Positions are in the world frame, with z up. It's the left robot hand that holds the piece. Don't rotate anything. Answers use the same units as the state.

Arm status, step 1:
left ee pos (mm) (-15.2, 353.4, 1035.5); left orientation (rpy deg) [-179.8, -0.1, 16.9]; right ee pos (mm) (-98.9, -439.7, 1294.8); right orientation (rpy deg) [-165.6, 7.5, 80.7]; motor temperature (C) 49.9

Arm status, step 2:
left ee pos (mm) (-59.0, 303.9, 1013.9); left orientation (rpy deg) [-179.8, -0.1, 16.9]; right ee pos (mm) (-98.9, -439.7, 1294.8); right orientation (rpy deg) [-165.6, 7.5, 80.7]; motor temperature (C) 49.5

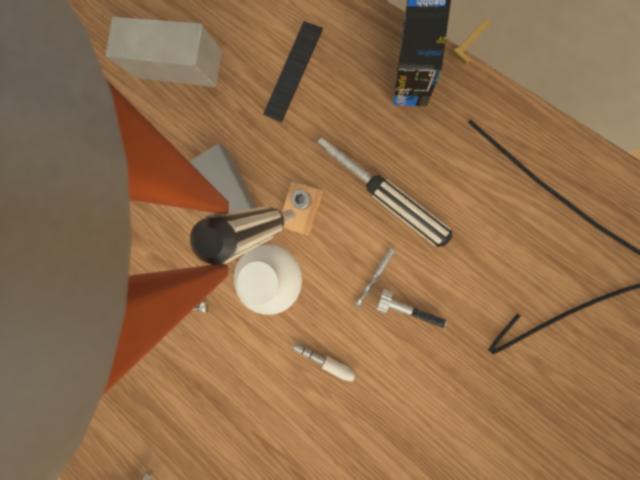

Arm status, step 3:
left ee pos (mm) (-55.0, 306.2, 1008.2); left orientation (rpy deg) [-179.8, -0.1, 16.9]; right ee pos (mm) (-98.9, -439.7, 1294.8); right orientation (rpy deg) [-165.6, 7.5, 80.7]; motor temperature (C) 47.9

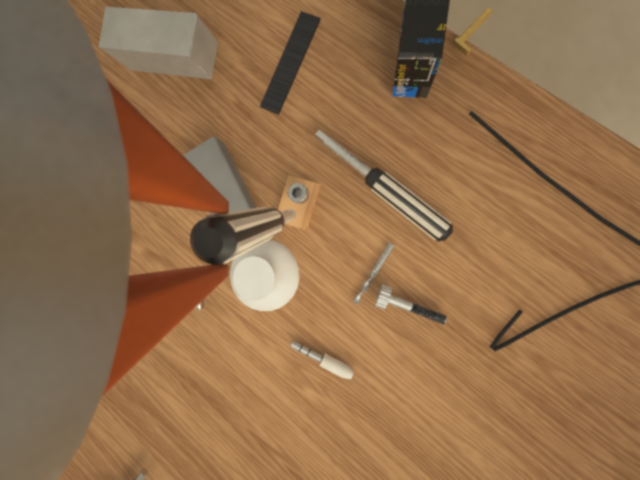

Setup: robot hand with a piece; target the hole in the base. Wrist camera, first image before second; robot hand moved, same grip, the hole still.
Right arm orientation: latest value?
[-165.6, 7.5, 80.7]

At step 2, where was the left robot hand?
(-59.0, 303.9, 1013.9)

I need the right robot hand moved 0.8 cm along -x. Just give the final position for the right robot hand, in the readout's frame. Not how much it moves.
(-106.9, -439.7, 1294.8)
